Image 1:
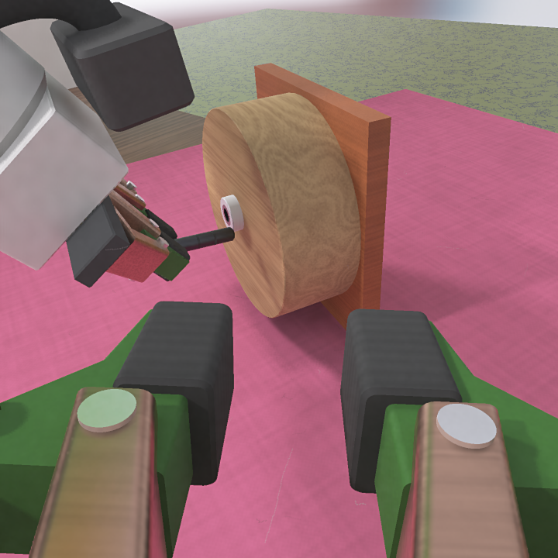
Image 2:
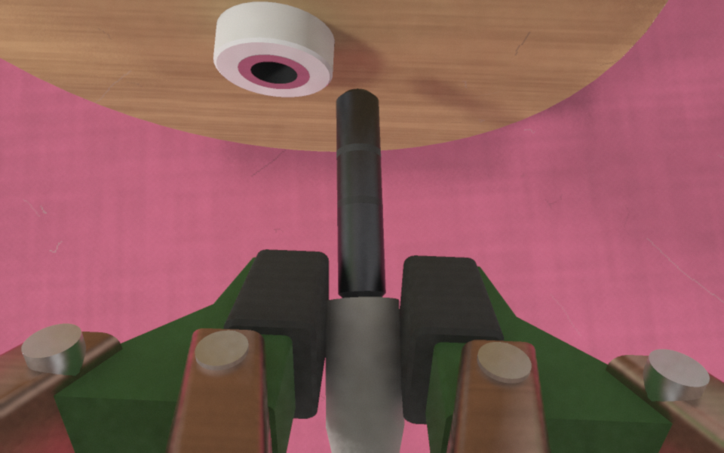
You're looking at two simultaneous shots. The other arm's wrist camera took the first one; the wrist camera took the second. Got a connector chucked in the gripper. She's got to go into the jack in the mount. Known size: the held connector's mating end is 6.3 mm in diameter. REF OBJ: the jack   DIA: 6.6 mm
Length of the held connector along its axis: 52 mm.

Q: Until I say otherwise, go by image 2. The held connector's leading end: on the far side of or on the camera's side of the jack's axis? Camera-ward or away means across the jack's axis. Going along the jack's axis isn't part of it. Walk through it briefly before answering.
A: Image 2: tip at [357, 96], jack at [274, 72]
Image 1: tip at [232, 233], jack at [226, 215]
Let g be the gap along the axis, d the offset away from image 2's camera, and s the offset to the right in image 2
s ≈ 12.2 mm
In image 2 it looks 1.7 mm out along the axis: 0.9 g + 0.44 d - 0.04 s = 1.7
In image 1 it looks 8.5 mm across the axis (down is positive): 0.8 d + 0.6 s = 8.5
Solving: g = 1.7 mm, d = 1.5 mm
=> Far side
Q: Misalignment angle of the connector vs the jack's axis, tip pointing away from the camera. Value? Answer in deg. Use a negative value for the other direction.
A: 6
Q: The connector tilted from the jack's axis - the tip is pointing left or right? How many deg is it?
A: 3° left
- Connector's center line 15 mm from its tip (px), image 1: [201, 240]
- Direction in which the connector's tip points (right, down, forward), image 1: [0.87, -0.25, 0.42]
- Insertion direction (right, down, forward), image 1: [0.90, -0.30, 0.32]
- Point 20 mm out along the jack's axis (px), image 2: [263, 211]
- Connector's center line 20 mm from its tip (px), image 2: [360, 227]
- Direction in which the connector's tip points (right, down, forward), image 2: [-0.02, -0.97, 0.25]
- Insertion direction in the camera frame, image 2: [0.04, -0.99, 0.15]
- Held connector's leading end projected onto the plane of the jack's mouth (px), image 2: [357, 85]
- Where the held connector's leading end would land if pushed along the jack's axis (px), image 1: [236, 232]
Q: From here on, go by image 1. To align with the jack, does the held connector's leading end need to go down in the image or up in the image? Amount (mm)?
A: 8.6 mm up
